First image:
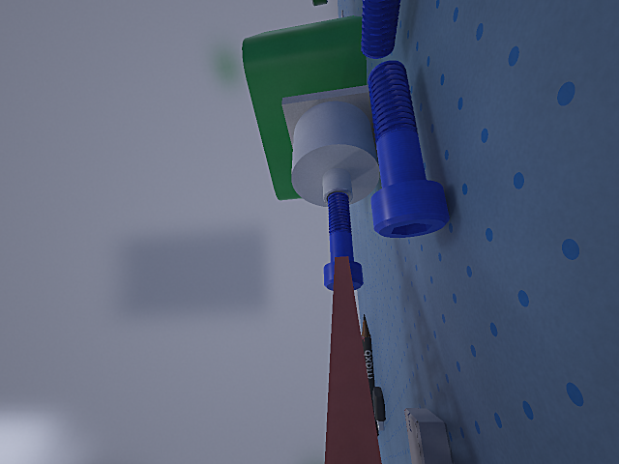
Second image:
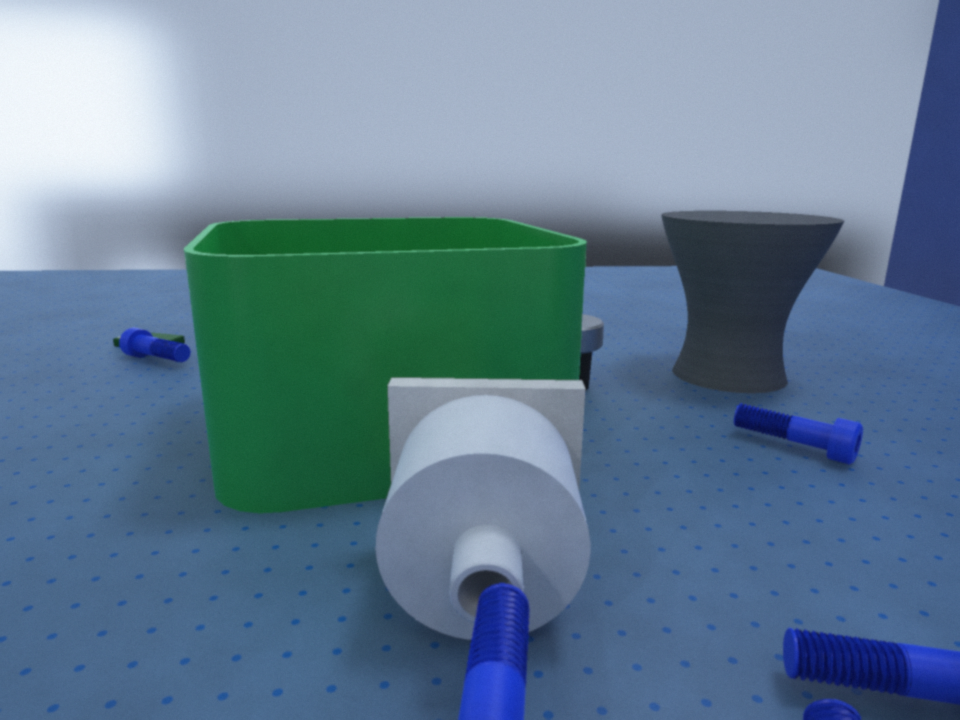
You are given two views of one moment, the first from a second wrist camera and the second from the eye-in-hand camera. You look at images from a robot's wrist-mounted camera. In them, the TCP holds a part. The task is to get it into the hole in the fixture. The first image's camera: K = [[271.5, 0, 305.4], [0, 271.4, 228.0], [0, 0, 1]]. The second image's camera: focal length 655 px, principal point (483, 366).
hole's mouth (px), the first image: (337, 198)
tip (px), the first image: (338, 198)
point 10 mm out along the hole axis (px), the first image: (339, 214)
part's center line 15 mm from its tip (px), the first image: (339, 225)
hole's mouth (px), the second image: (486, 594)
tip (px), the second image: (503, 604)
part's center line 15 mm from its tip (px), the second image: (497, 662)
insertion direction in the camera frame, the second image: [0.02, -0.30, 0.95]
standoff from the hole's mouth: 0.3 cm
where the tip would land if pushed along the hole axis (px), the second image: (503, 596)
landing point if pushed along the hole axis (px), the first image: (337, 193)
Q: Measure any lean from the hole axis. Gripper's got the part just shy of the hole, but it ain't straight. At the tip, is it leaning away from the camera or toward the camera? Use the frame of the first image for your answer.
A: Toward
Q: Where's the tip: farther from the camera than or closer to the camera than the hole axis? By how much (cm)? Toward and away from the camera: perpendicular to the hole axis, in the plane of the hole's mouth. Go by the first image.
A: 0.3 cm closer
